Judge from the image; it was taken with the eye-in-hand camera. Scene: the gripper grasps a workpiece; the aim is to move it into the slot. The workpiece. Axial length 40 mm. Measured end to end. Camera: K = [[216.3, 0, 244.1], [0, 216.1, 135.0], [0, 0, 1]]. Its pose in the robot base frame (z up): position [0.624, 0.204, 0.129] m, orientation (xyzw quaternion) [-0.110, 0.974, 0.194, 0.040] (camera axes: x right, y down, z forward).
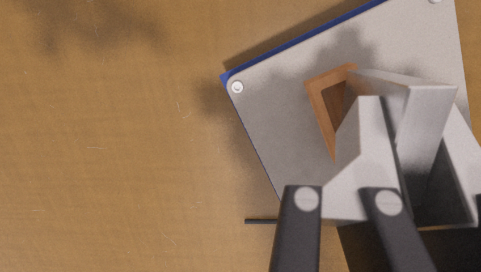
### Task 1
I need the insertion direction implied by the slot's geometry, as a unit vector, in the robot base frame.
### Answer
[0.00, 0.00, -1.00]
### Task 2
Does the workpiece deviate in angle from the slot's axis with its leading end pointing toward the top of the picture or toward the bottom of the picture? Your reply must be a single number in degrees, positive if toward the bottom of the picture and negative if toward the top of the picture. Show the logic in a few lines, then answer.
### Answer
Leading end at x=354, y=108
30 mm back along its center line: x=393, y=136
If it were straight, that would be at x=393, y=136
The difference has a component of 0.0 px toward the bottom of the picture
At about 3.56 px/mm, that's 0.0 / 3.56 = 0.0 mm
Its rear end leans asin(0.0 / 30) = 0° that way
=> 0
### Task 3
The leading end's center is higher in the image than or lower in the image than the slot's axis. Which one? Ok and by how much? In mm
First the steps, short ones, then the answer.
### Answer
Leading end at x=354, y=108, slot at x=345, y=119
Gap along the axis ≈ 2.5 mm
Pushed straight in, it lands at x=352, y=106
Its miss has a component of 13.3 px toward the top of the picture
Scale that way ≈ 2.37 px/mm
Offset = 13.3 / 2.37 = 5.6 mm
=> higher, 5.6 mm
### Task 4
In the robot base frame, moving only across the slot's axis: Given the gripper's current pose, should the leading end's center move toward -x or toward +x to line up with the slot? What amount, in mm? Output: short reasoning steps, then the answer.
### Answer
Move to the right ≈ -1.8 mm, along [-0.98, -0.20, 0.00]
Move toward the bottom of the picture ≈ 5.6 mm, along [-0.20, 0.98, 0.00]
x: -1.8 × -0.98 + 5.6 × -0.2 = 0.6 mm
=> +x, 0.6 mm
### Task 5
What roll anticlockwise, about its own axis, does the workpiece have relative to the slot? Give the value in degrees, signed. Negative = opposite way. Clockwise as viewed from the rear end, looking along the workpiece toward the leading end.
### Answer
-23
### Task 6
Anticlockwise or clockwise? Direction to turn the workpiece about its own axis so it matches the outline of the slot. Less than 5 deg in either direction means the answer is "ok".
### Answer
anticlockwise
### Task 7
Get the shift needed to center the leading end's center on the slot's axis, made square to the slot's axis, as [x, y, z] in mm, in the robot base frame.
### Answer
[0.7, 5.8, 0.0]
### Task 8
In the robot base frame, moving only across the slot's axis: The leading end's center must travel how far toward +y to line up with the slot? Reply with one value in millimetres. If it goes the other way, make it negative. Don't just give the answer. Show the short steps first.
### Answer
Move to the right ≈ -1.8 mm, along [-0.98, -0.20, 0.00]
Move toward the bottom of the picture ≈ 5.6 mm, along [-0.20, 0.98, 0.00]
y: -1.8 × -0.2 + 5.6 × 0.98 = 5.8 mm
=> 5.8
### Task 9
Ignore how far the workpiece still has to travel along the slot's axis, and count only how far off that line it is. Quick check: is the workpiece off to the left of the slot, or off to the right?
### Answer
It's off to the right.
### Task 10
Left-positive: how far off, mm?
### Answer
-1.8 mm
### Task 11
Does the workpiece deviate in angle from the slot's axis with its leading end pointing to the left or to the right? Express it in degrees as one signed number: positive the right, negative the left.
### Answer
0
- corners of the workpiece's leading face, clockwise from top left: x=348, y=70, x=372, y=70, x=359, y=141, x=338, y=141
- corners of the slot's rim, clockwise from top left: x=319, y=90, x=348, y=78, x=368, y=146, x=342, y=155
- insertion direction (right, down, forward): [0.12, -0.37, 0.92]
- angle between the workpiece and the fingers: 42 deg
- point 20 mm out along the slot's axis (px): x=363, y=137
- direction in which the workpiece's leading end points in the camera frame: [0.12, -0.37, 0.92]
